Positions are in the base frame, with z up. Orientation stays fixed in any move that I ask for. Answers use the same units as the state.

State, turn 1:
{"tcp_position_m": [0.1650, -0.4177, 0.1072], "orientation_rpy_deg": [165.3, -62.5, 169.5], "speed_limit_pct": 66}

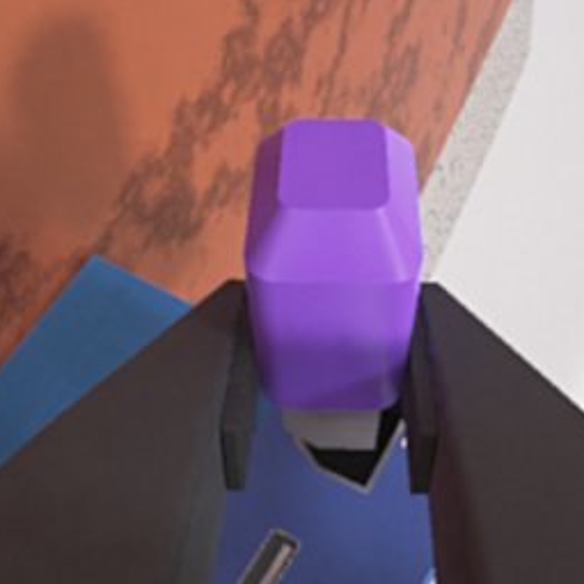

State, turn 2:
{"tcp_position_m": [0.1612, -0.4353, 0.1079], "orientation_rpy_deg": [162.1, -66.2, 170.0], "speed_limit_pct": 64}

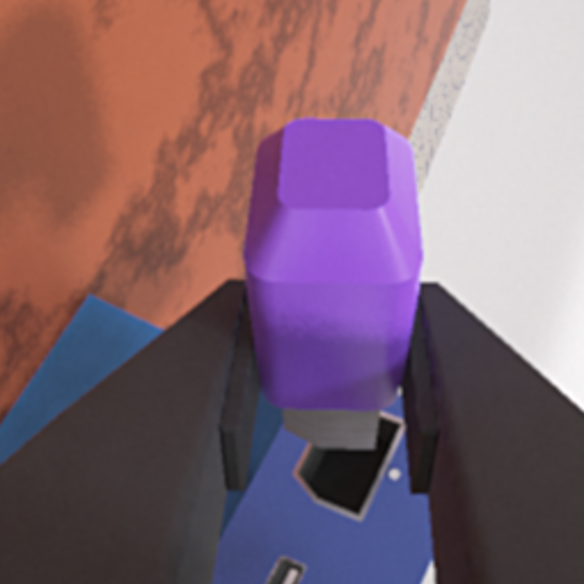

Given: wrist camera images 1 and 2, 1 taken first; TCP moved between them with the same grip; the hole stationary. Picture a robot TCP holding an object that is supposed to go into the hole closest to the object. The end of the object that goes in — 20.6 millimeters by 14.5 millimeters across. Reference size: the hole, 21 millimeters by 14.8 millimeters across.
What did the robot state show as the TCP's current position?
[0.1612, -0.4353, 0.1079]
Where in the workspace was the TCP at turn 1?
[0.1650, -0.4177, 0.1072]
